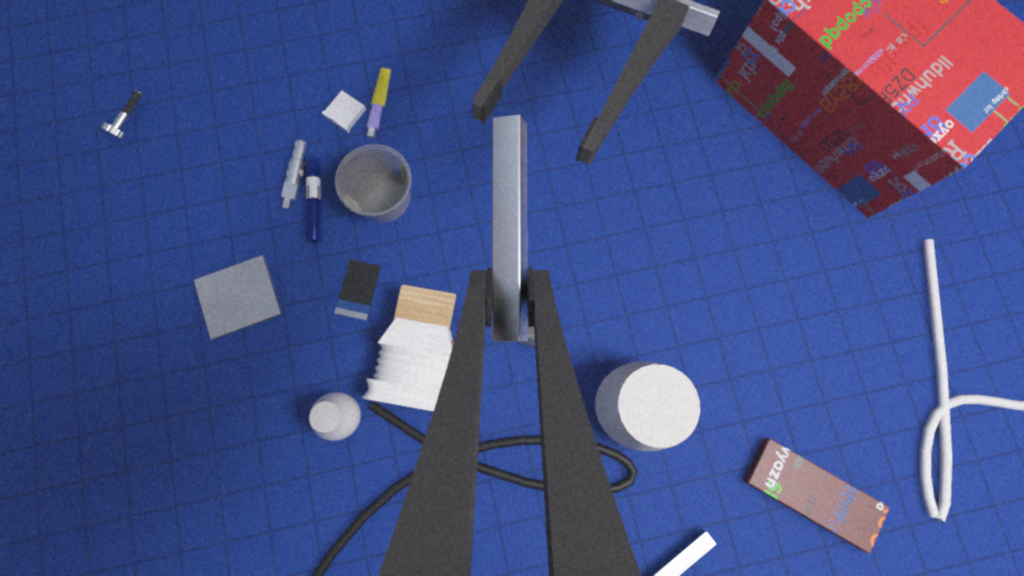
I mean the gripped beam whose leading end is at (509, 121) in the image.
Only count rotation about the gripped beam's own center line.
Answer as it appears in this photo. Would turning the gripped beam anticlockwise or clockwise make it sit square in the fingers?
clockwise
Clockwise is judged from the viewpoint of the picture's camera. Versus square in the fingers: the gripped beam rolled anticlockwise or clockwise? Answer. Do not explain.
anticlockwise
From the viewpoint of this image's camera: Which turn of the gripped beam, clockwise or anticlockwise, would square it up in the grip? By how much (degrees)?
16.4° clockwise
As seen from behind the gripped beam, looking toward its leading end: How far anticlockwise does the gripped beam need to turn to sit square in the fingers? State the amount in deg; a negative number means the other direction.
-16.4
